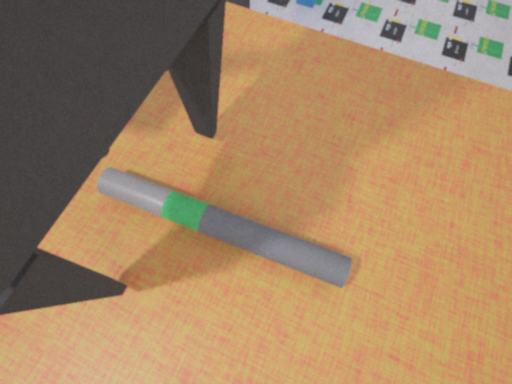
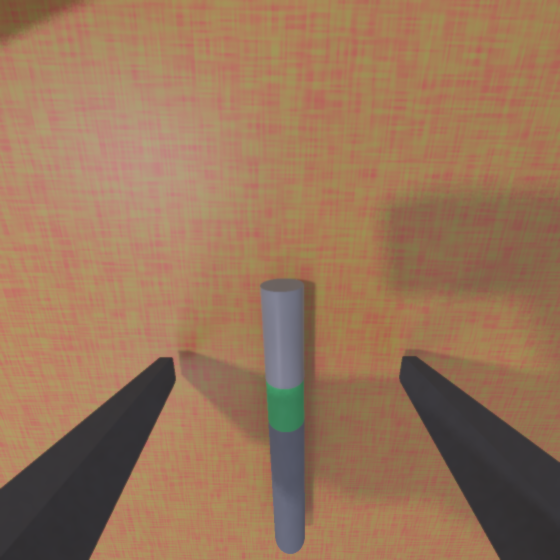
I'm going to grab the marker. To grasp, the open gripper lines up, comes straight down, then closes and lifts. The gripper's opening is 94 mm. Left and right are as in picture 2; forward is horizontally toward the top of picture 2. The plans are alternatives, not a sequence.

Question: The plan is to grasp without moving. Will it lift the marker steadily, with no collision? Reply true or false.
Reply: true

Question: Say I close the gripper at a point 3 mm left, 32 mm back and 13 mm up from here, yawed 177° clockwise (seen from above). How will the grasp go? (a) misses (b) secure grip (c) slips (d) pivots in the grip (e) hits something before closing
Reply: a

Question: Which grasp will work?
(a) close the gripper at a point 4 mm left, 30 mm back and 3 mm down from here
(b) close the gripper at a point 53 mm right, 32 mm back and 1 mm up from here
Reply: (a)
